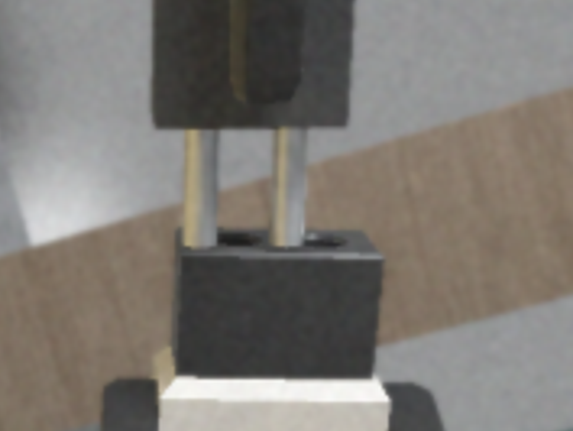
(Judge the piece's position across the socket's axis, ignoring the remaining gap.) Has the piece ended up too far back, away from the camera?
No

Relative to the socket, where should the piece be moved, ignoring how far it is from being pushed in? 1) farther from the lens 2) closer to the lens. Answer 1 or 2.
1

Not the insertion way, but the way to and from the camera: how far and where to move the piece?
3 mm farther from the camera

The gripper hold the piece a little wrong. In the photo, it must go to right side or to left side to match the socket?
Right side

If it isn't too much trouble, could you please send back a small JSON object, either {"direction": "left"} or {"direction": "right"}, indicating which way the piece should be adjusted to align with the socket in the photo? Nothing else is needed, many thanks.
{"direction": "right"}

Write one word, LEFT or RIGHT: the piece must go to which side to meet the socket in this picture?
RIGHT
